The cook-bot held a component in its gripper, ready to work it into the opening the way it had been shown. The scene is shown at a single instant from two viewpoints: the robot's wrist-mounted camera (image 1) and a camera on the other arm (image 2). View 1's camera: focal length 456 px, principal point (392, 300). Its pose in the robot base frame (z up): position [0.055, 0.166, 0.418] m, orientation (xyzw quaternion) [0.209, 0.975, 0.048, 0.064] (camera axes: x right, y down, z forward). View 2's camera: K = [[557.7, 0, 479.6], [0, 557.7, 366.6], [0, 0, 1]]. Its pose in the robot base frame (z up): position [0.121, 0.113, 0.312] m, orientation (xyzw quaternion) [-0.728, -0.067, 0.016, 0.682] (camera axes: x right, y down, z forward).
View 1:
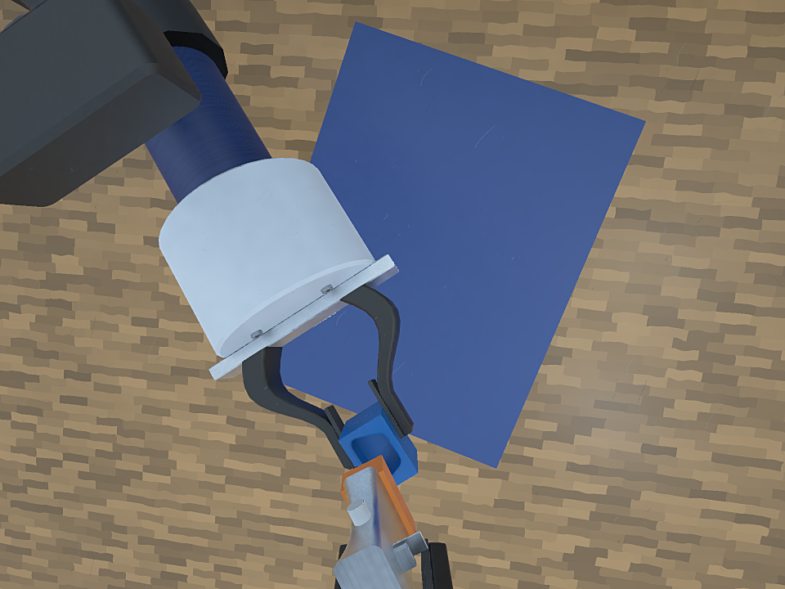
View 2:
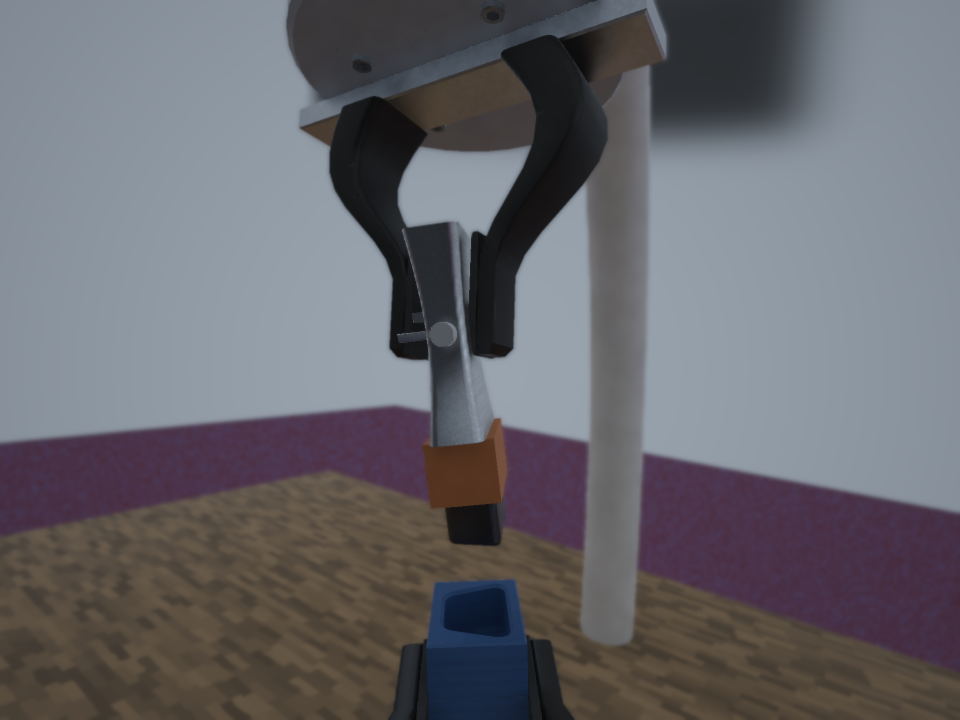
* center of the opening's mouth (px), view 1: (378, 457)
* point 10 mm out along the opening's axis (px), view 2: (474, 564)
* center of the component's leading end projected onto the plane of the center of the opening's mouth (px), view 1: (380, 465)
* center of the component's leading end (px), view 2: (478, 531)

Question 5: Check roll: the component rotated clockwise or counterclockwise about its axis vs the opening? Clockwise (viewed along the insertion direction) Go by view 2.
clockwise

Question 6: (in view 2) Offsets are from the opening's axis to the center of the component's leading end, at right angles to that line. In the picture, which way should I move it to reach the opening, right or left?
left

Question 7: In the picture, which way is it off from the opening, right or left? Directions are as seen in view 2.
right
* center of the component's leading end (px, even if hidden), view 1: (377, 484)
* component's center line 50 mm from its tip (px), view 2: (450, 306)

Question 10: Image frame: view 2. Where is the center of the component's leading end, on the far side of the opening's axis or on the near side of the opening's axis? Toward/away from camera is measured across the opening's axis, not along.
far side

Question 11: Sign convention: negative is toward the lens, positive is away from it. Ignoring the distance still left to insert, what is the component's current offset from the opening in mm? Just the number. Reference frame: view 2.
3.0

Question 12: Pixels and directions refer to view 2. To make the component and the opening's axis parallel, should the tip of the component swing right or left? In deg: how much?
left, 5°
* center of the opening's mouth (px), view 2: (475, 608)

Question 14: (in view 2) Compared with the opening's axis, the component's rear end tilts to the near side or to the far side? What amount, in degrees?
far side, 1°
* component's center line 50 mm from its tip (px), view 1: (383, 573)
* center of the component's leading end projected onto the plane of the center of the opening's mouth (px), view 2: (480, 601)
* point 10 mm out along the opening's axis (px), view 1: (376, 468)

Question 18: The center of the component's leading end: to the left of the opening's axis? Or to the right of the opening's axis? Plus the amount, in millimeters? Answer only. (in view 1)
right, 1.2 mm

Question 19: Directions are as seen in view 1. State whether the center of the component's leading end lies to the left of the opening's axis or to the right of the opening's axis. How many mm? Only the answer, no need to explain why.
right, 1.2 mm
